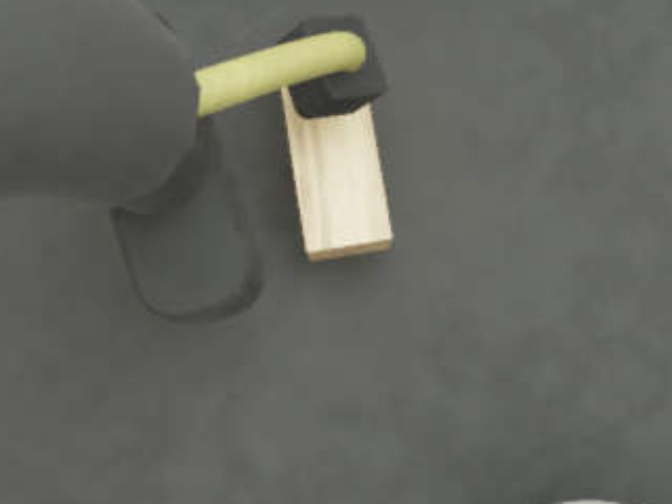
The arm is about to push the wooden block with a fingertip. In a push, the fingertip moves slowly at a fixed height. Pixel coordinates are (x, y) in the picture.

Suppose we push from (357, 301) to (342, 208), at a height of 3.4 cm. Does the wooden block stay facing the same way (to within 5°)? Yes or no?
Yes
